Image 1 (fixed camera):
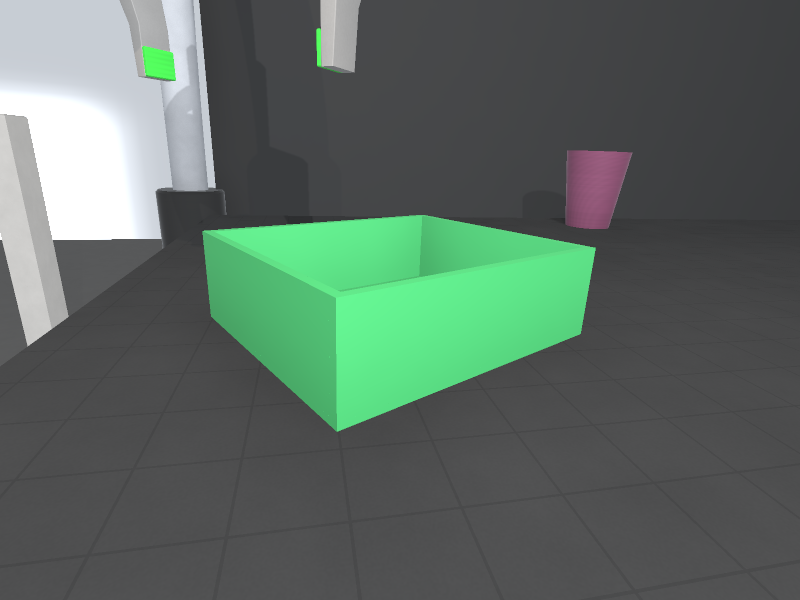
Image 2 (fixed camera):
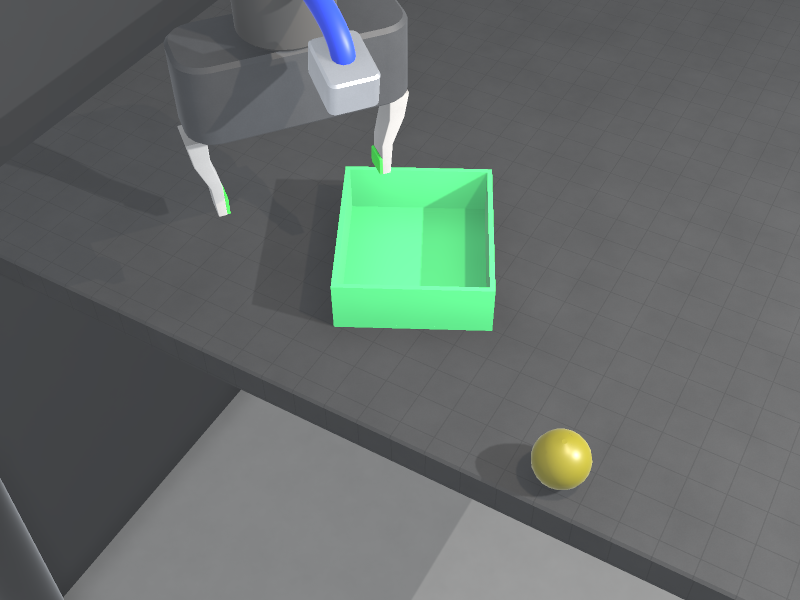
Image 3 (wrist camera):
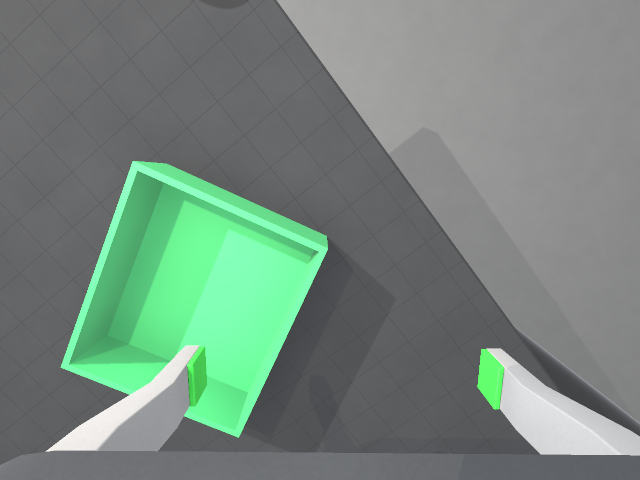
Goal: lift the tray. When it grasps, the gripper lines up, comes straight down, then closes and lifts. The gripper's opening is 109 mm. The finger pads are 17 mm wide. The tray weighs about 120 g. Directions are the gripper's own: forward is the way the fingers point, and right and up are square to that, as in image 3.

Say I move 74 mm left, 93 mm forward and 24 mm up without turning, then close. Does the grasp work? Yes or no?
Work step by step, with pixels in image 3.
Open fingertips: [137, 253] and [304, 254]
Their height above the table: 22 mm
Way in: a finger hits the tray at [307, 275].
Answer: No

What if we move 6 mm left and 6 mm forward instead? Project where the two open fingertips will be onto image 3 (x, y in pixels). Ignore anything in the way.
[196, 357] and [458, 360]

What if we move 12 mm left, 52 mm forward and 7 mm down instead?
[216, 326] and [413, 328]

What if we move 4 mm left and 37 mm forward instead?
[222, 325] and [437, 327]
